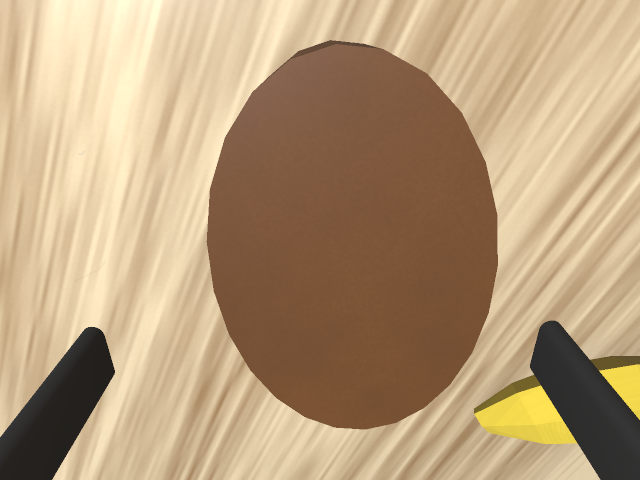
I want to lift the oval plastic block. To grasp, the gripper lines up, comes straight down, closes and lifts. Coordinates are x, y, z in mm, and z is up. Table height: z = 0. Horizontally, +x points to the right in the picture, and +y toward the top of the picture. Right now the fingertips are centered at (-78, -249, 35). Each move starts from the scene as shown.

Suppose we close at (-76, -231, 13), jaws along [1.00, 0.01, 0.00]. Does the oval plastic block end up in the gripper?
Yes

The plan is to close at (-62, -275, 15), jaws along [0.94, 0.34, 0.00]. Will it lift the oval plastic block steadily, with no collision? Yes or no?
No

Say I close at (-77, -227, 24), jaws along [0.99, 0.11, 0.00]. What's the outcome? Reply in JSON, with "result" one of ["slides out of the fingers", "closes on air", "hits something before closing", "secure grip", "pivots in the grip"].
{"result": "secure grip"}

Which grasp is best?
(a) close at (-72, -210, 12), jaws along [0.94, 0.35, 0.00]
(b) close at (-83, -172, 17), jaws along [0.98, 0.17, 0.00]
(a)

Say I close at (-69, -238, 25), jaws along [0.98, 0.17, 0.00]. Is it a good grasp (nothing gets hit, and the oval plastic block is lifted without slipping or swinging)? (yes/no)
yes

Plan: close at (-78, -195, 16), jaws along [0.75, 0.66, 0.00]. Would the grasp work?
No.

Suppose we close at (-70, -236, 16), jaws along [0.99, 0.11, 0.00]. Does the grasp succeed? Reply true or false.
true

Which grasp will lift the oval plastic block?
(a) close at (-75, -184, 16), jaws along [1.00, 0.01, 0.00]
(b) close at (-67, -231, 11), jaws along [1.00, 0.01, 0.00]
(b)
